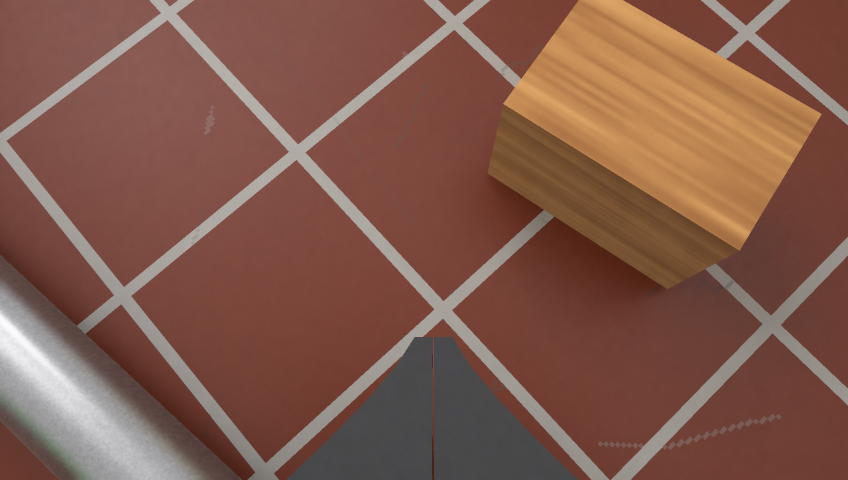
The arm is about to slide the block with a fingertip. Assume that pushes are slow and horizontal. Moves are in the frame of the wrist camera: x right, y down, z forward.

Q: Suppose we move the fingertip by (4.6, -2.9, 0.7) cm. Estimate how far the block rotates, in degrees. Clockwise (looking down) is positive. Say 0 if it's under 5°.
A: -35
